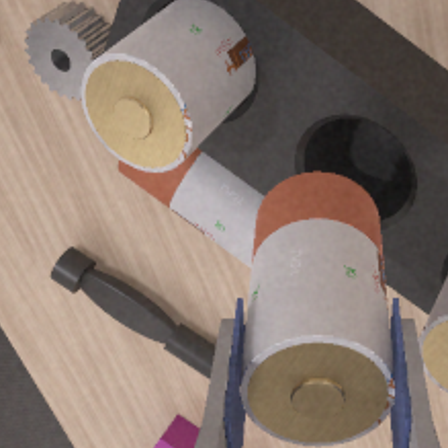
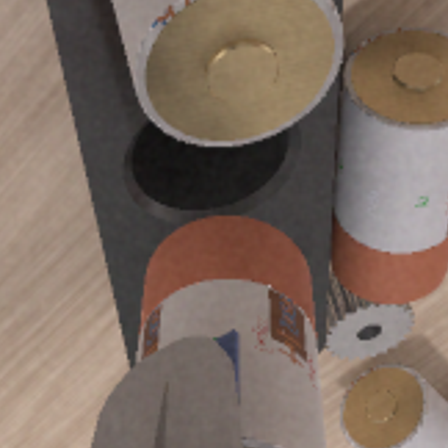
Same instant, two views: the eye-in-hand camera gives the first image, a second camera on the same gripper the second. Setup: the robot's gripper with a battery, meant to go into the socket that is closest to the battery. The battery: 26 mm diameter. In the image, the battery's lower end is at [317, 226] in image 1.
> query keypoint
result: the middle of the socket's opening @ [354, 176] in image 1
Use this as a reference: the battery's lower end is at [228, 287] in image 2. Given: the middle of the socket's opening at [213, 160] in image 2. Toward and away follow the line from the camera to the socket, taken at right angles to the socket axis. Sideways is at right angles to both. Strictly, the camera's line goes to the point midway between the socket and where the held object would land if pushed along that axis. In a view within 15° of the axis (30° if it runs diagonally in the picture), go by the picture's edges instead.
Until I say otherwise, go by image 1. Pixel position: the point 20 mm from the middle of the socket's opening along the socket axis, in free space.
[322, 221]

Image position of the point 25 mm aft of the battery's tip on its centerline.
[317, 301]

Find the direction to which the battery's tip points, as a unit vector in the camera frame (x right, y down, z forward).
[0.00, -0.68, 0.73]

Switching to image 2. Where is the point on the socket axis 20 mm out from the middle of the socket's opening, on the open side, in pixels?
[240, 252]

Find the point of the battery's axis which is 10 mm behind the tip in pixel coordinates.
[227, 325]

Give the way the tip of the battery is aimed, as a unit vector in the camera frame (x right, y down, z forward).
[0.00, -0.68, 0.73]

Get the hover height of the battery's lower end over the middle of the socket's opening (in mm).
26.0

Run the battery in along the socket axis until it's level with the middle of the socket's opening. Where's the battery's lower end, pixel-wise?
[193, 166]

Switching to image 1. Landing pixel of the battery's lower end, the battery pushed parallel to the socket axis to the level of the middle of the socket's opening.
[359, 165]

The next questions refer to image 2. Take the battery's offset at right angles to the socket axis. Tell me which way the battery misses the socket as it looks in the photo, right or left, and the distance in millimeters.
Left, 3.3 millimeters

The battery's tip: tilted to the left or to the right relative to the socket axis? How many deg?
9 deg right

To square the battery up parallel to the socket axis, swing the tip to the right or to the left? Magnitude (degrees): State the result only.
9 deg left

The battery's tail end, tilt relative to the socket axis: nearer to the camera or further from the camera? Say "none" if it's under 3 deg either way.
Nearer

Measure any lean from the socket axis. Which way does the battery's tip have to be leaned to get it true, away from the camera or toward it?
Toward
